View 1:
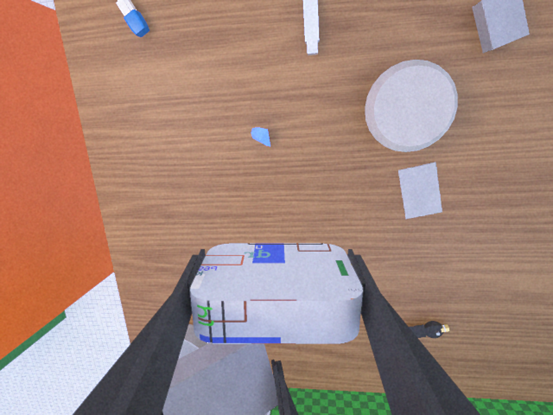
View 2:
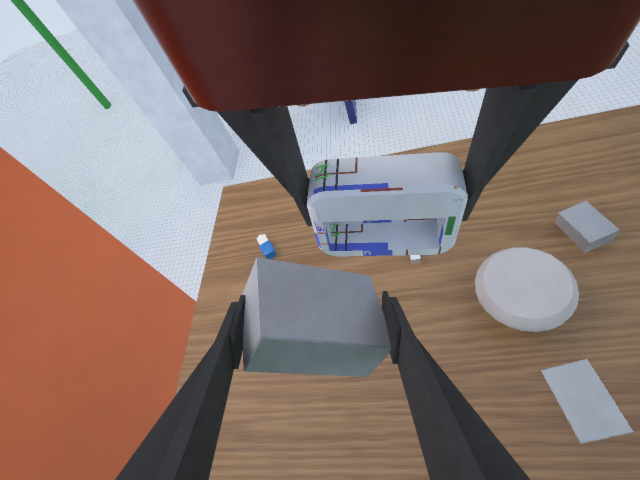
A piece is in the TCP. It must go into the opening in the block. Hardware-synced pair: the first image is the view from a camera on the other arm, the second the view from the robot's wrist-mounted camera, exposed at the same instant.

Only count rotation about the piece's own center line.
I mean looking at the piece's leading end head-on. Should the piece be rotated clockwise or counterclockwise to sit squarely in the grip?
clockwise
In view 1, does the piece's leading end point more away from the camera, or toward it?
toward
